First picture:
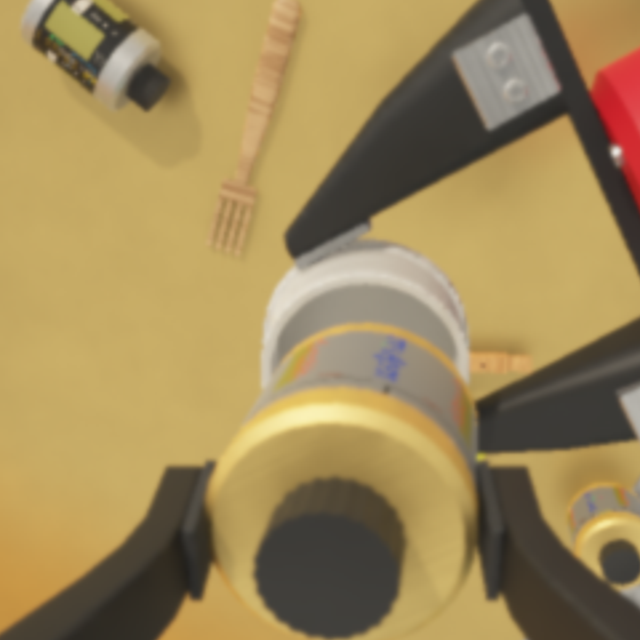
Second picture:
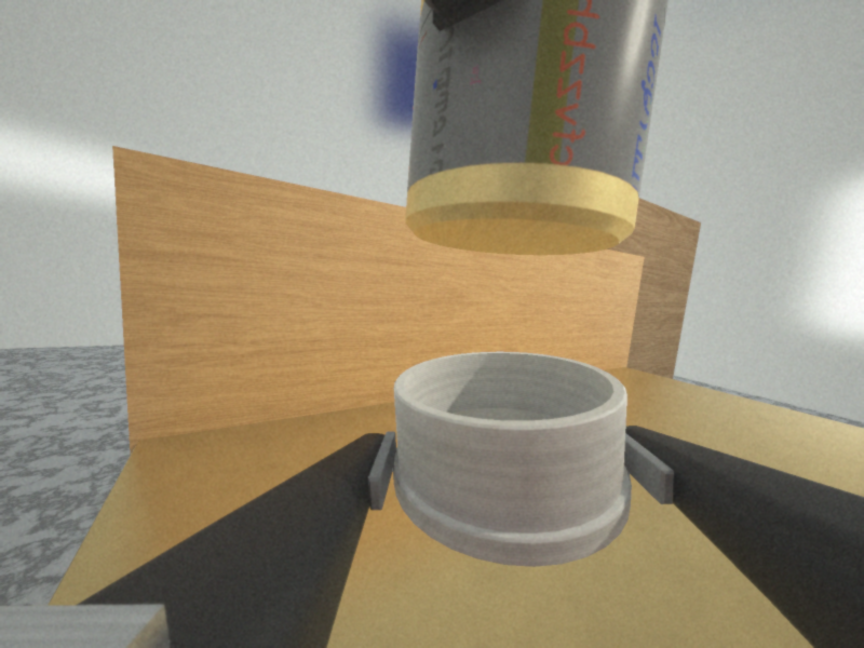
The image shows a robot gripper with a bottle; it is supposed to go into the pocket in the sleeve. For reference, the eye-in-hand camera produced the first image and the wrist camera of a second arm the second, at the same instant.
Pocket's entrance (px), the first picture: (365, 374)
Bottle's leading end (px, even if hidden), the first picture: (369, 423)
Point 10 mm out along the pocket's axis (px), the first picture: (365, 392)
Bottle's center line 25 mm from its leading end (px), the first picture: (355, 474)
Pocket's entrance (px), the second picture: (501, 376)
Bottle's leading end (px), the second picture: (509, 241)
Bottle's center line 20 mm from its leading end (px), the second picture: (519, 144)
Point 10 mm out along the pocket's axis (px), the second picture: (500, 335)
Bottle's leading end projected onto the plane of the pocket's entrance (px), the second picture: (510, 379)
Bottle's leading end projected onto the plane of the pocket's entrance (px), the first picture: (370, 364)

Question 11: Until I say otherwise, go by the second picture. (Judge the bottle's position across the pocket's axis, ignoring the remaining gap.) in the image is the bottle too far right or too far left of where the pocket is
too far right

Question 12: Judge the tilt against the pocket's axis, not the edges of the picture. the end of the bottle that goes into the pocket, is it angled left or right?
left

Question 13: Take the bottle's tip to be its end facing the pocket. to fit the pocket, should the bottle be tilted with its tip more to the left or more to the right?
right

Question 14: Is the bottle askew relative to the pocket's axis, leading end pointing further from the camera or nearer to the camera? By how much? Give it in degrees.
4 deg nearer

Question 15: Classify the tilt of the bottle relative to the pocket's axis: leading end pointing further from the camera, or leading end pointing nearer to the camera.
Nearer

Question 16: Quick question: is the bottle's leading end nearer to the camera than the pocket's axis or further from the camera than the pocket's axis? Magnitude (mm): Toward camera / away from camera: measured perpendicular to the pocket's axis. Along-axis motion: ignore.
1.9 mm nearer

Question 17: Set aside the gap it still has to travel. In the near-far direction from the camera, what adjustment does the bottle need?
Move it farther from the camera.

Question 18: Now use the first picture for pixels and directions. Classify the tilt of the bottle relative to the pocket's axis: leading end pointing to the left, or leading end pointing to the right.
Right

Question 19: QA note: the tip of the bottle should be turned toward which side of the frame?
Left
